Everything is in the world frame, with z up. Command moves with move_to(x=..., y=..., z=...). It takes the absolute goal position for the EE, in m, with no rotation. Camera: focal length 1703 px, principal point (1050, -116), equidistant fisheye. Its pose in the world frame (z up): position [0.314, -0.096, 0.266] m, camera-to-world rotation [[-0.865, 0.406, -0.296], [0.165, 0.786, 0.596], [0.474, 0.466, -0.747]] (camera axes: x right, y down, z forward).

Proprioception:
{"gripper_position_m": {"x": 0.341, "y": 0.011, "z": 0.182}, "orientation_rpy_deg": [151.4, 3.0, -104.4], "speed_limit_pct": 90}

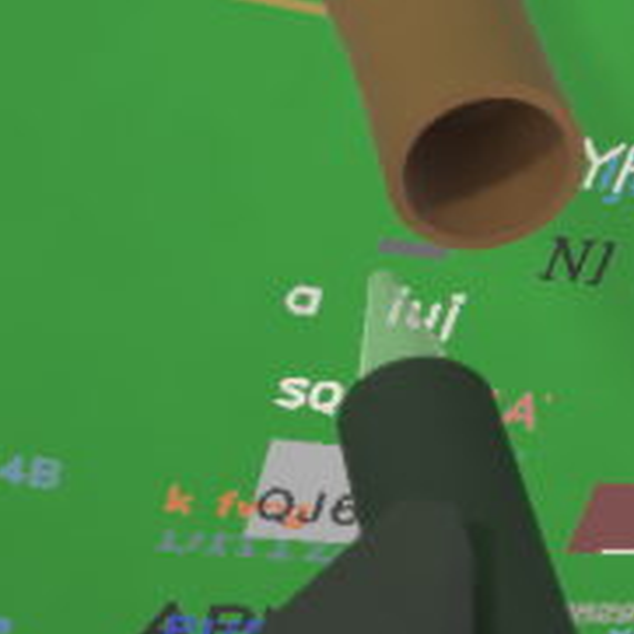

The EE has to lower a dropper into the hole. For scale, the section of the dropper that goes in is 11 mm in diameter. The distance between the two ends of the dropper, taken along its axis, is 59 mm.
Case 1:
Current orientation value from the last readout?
[151.4, 3.0, -104.4]

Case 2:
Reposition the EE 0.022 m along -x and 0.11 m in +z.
move_to(x=0.319, y=0.011, z=0.292)

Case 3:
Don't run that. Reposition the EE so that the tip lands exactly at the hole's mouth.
move_to(x=0.328, y=0.016, z=0.167)
